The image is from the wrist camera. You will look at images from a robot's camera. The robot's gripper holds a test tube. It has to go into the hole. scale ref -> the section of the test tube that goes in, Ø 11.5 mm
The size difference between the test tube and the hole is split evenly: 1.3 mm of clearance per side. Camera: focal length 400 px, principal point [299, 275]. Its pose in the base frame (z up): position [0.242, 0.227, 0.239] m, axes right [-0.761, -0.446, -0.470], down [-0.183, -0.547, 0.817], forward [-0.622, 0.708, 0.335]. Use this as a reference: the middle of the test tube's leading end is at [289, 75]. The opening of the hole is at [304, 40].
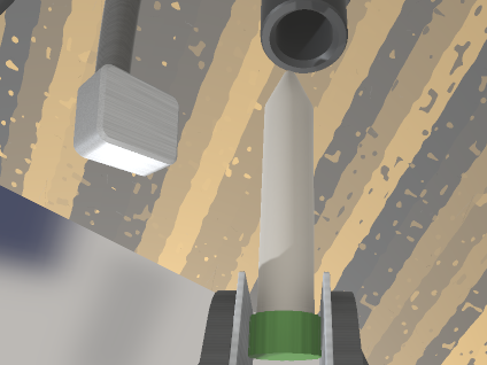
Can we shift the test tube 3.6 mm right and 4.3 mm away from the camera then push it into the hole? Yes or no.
No. That move goes the wrong way. Shift the test tube 3.6 mm right and 4.3 mm towards the camera. Then guide it straight in.
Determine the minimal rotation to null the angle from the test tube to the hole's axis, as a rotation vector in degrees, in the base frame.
[0, -1, -1]
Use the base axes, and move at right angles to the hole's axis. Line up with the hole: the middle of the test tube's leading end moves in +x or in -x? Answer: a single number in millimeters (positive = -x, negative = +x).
-0.1
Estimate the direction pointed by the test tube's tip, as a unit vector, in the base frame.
[-0.02, 0.73, -0.68]
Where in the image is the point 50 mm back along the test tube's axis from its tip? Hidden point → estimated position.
[286, 270]
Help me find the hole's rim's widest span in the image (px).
59 px
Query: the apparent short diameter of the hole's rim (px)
50 px
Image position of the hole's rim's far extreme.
[303, 64]
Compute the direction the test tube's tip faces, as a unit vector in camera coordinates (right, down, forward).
[0.01, -0.95, 0.30]
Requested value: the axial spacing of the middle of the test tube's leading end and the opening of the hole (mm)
6.0 mm
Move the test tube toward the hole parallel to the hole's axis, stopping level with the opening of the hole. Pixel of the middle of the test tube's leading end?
[289, 55]
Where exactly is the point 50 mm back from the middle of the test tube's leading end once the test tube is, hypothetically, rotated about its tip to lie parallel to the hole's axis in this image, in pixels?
[290, 270]
